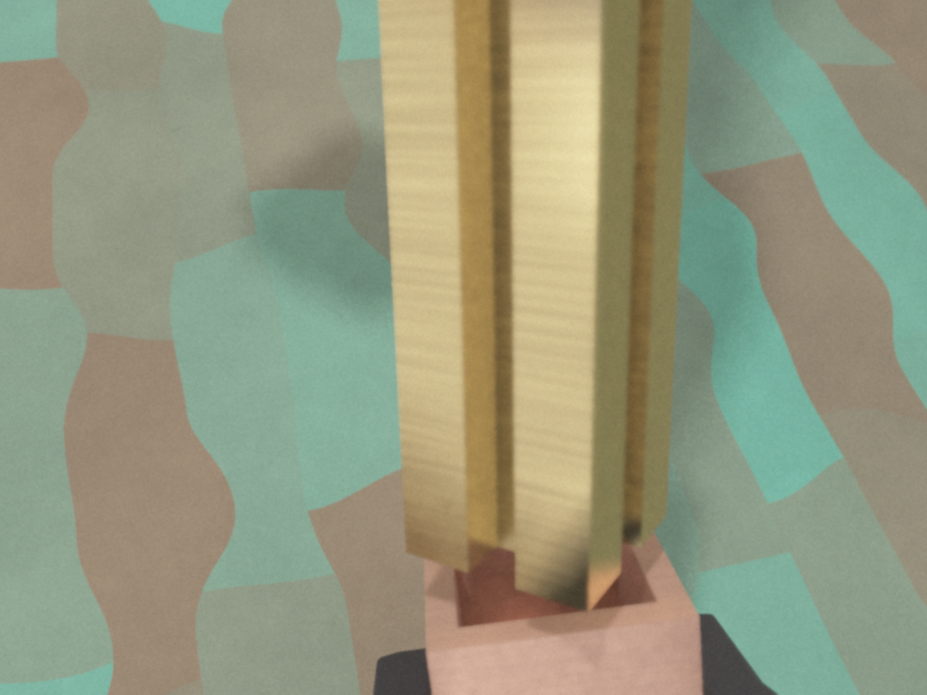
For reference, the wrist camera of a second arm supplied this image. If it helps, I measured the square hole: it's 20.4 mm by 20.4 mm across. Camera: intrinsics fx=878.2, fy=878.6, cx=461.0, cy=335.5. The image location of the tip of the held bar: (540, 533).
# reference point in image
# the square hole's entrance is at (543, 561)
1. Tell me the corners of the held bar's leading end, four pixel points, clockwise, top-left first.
(405, 552), (504, 474), (666, 516), (588, 612)

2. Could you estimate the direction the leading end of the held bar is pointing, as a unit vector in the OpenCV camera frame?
[0.03, 0.95, 0.30]

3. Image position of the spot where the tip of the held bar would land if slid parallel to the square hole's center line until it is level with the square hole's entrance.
(545, 589)

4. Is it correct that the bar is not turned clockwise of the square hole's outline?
No

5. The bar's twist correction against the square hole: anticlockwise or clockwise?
The twist correction is anticlockwise.

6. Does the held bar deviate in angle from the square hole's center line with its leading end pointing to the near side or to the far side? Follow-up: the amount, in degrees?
0.8 degrees to the far side

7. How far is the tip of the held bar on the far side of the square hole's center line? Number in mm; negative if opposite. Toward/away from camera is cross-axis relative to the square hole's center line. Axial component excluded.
-5.5

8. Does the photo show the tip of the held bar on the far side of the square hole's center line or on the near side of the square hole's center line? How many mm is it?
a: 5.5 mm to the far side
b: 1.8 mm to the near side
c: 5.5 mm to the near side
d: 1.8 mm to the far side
c

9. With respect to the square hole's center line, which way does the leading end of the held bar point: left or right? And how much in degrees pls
5.0 degrees left

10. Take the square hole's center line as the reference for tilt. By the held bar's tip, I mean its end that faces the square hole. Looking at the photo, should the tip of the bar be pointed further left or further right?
It should be pointed further right.

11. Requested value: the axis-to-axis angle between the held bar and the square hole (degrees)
5.1
